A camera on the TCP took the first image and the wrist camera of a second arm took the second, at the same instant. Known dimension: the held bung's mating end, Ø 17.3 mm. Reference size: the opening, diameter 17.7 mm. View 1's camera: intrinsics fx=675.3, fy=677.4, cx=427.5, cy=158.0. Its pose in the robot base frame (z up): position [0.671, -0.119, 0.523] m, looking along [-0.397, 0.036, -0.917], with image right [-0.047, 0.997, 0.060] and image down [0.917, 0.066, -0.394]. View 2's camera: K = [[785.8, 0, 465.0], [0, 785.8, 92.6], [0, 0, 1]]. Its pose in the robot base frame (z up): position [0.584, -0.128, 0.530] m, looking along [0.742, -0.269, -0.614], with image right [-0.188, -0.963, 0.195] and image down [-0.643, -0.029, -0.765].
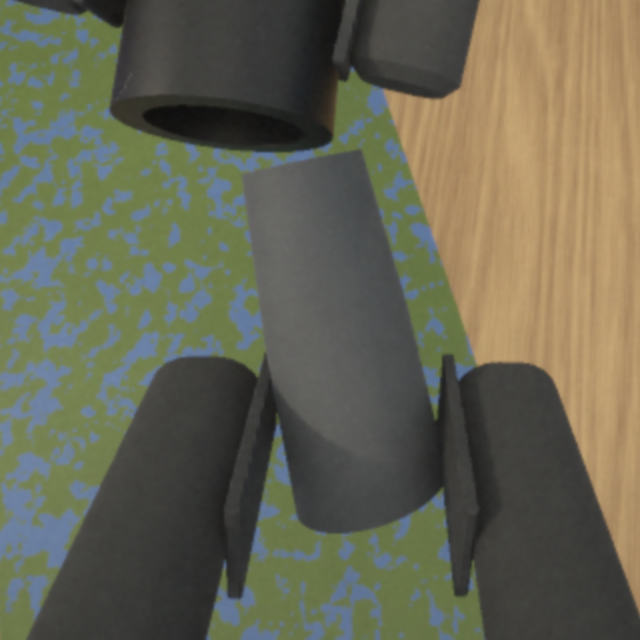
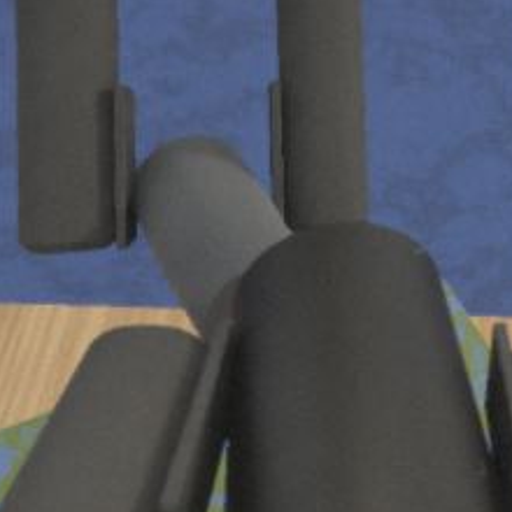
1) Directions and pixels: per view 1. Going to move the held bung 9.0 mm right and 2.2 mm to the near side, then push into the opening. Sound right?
No. That move goes the wrong way. Tilt the held bung's rear end 18° left and 9° to the near side, pivoting on its leading end. Move the held bung 9.0 mm left and 2.2 mm to the near side. Then slide it straight in.
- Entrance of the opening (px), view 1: (226, 127)
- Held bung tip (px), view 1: (302, 162)
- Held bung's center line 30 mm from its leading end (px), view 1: (355, 408)
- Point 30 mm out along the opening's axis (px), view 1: (191, 407)
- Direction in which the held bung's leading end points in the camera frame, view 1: [-0.21, -0.98, -0.01]
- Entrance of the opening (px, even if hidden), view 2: (340, 304)
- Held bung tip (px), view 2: (264, 317)
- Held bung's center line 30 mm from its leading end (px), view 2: (205, 213)
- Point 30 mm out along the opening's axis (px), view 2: (322, 161)
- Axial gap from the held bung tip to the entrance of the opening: 2.5 mm
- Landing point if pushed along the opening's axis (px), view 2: (265, 333)
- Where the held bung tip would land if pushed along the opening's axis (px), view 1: (304, 141)
